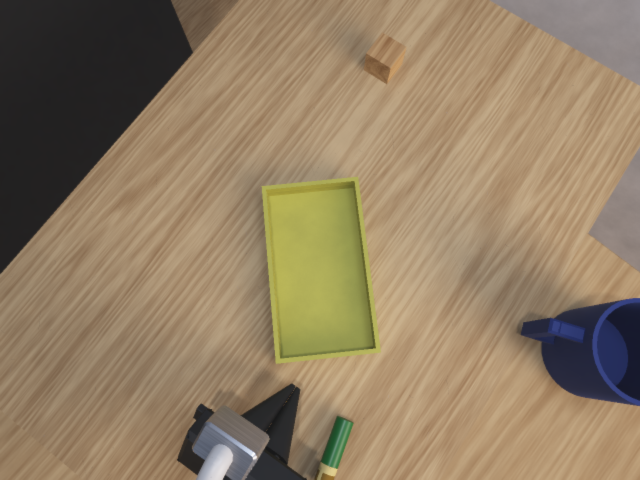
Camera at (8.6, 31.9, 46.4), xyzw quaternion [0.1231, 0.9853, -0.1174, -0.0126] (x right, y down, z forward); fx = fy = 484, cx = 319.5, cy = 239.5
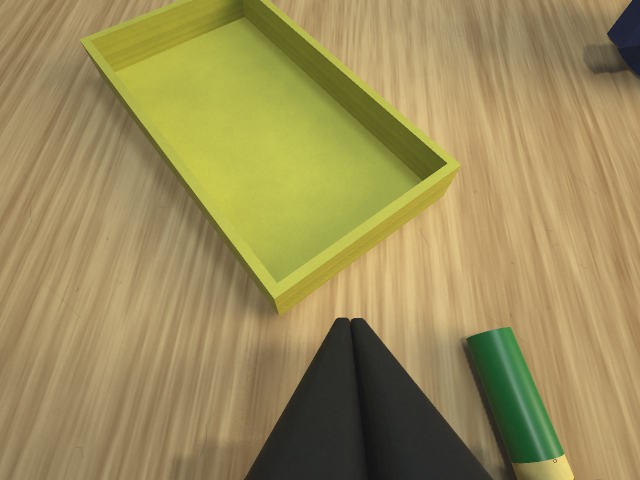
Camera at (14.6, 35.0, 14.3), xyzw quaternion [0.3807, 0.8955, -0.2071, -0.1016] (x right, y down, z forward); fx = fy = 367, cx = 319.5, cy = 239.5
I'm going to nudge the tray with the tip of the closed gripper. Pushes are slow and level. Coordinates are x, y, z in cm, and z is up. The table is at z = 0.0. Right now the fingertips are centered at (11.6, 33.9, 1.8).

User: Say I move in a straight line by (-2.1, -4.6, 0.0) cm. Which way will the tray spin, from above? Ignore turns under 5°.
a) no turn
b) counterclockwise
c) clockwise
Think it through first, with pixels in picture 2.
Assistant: The push goes from (348, 331) to (298, 211).
In picture 2, it goes mostly up.
The center of mass is at (258, 122). Projected to the push's height, it's at (255, 105).
The push's line passes through the center of mass.
Pushing up, through the center of mass, slides it with almost no turn.
Answer: a

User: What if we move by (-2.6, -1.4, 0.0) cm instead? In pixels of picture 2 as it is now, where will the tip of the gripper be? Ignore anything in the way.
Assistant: (367, 254)

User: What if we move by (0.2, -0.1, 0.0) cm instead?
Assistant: (343, 333)

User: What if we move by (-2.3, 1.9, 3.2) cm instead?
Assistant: (471, 292)

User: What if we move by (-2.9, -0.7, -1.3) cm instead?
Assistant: (379, 275)
